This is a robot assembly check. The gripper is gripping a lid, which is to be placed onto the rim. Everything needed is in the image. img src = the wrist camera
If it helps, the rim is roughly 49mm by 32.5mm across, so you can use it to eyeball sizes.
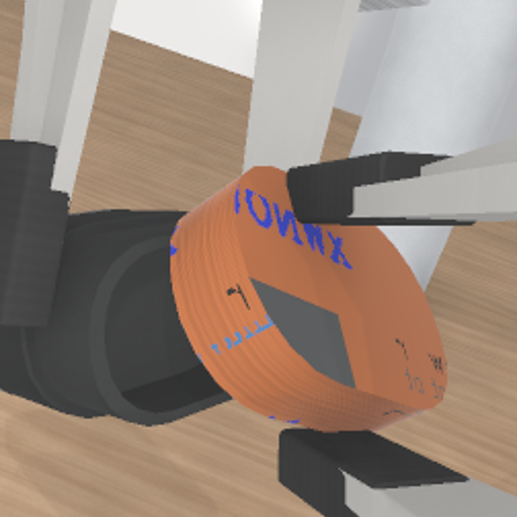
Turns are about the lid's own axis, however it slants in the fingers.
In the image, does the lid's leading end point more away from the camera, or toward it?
away

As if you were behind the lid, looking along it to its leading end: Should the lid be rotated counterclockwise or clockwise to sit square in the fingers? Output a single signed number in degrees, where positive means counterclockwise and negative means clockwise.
19.7

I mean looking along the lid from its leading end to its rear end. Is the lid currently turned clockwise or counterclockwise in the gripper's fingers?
counterclockwise

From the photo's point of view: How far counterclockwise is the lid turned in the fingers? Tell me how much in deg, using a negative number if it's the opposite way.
-19.7

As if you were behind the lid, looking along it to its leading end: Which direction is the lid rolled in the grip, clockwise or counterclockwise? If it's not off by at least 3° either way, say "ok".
clockwise
